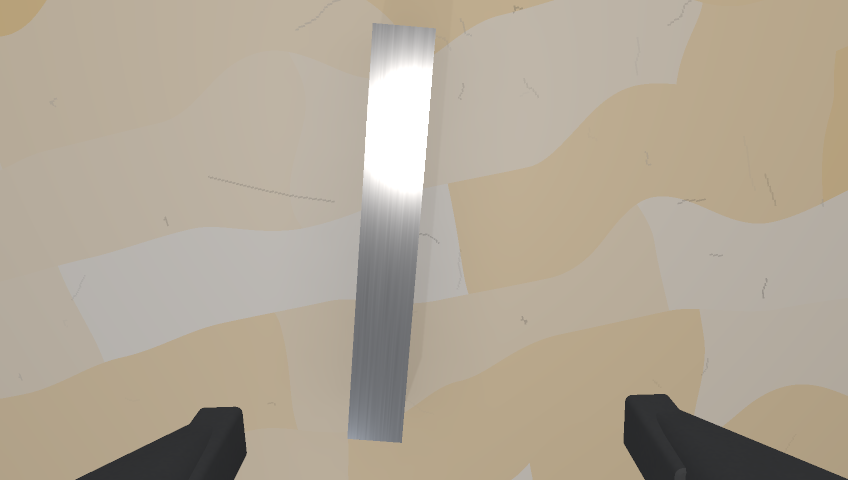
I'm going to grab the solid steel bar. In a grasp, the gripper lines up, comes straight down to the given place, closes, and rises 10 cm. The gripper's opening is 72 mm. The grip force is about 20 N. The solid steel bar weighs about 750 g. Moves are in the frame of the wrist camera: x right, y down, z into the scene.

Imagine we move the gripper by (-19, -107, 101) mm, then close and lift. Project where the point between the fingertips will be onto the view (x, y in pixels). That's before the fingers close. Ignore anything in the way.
(376, 35)

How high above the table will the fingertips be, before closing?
19 mm

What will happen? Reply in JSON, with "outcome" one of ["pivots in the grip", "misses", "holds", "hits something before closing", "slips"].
{"outcome": "pivots in the grip"}
